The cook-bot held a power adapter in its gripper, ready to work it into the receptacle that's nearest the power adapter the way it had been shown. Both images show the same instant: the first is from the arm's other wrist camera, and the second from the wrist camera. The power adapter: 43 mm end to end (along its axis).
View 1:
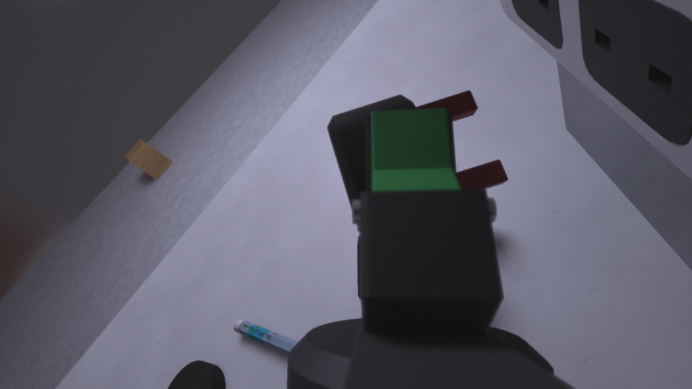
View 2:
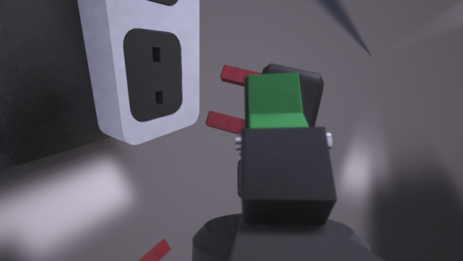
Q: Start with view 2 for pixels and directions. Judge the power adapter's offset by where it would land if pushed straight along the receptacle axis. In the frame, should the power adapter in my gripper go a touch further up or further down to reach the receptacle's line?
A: up
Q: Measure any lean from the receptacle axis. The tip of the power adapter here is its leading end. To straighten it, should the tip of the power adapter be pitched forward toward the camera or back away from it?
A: The tip should be pitched back away from the camera.
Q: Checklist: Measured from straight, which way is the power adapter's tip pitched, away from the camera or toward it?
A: The tip is pitched 20° toward the camera.
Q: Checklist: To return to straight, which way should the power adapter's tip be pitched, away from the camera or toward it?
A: The tip should be pitched 20° away from the camera.
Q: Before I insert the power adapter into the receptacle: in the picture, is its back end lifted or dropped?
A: Dropped
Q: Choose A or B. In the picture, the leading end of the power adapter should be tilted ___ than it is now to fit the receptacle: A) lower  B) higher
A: A
